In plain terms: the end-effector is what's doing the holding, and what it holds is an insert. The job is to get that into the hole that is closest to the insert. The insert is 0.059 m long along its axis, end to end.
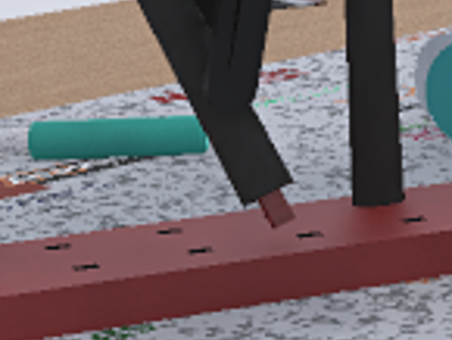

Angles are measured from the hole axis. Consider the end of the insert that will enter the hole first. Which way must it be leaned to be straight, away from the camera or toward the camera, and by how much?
Away from the camera, 15°
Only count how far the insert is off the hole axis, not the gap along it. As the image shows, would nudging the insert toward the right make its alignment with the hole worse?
No
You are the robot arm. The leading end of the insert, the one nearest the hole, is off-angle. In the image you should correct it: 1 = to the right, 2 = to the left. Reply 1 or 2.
2
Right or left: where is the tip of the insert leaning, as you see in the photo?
right
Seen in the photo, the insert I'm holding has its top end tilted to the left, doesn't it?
Yes
